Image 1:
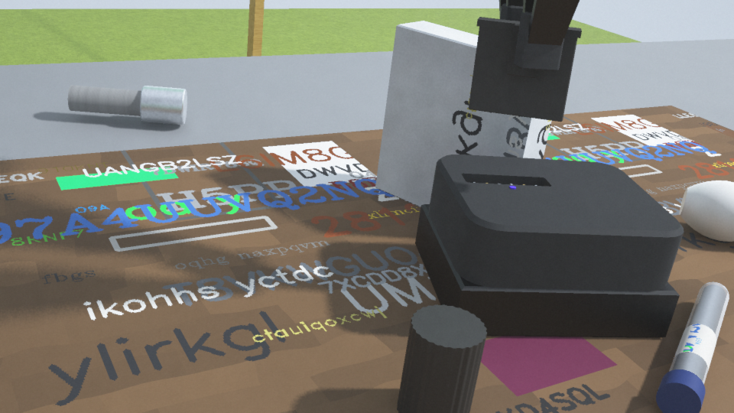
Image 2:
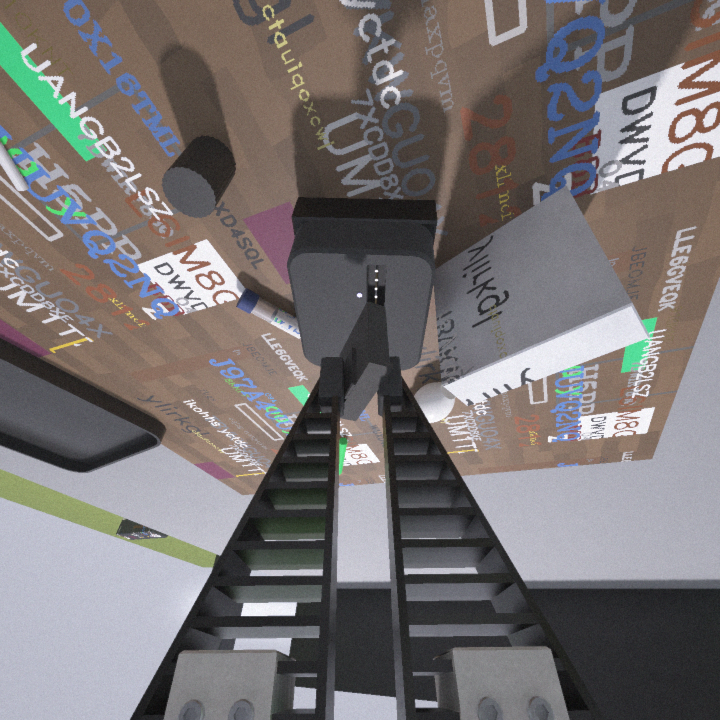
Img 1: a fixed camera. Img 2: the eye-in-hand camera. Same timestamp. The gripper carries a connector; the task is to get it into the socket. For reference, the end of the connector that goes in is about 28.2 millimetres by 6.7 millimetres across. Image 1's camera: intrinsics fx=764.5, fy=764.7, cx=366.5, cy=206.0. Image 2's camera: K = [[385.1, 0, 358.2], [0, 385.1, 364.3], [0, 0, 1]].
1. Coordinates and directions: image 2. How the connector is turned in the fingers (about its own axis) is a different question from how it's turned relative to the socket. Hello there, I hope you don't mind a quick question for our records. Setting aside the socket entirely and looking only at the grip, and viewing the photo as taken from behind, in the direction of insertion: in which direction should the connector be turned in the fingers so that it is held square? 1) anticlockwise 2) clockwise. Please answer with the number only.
1

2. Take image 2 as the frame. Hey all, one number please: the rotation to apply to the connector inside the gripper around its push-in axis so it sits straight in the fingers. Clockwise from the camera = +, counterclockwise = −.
-22°

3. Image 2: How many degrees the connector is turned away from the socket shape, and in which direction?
22° clockwise

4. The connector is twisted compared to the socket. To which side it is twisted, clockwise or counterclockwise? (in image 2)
Clockwise

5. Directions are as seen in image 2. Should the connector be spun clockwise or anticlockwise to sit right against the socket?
anticlockwise

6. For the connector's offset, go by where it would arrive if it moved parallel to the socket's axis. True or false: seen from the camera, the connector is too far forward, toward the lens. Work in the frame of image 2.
True

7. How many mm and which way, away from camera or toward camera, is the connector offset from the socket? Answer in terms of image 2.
3.1 mm toward the camera.

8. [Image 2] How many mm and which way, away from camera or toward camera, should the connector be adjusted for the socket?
3.1 mm away from the camera.

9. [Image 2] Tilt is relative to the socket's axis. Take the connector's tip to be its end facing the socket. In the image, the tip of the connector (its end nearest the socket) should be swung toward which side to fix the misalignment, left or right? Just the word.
right

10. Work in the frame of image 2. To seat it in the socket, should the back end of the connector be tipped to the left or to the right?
left

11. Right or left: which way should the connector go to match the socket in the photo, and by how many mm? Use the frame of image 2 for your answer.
Right, 4.4 mm

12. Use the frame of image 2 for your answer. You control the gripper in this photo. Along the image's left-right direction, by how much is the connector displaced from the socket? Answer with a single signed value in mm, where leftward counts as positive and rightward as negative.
+4.4 mm
